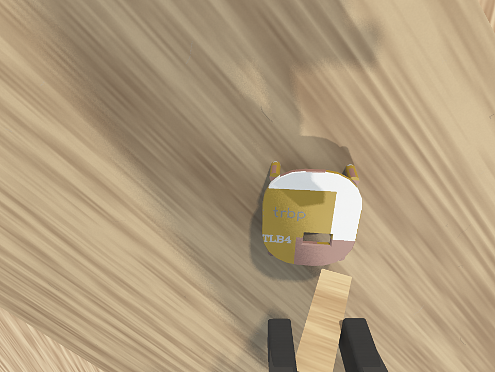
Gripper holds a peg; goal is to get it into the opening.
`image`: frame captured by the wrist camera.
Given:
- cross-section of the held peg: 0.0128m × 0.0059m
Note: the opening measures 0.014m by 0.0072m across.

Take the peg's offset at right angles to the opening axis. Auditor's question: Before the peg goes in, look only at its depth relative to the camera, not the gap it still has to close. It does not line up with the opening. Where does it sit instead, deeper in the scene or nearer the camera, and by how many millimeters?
Nearer the camera, 1.8 mm
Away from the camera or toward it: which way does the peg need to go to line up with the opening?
away
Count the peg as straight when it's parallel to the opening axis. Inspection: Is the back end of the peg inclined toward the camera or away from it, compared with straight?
The back end is inclined 2° away from the camera.
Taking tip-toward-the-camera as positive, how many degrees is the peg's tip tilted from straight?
2 degrees
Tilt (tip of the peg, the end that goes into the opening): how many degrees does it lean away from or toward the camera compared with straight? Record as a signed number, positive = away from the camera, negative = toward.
-2°
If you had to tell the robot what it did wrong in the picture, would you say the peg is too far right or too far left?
I'd say it's too far right.
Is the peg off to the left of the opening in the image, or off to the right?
It's off to the right.
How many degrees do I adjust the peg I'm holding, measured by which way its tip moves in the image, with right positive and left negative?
-17°
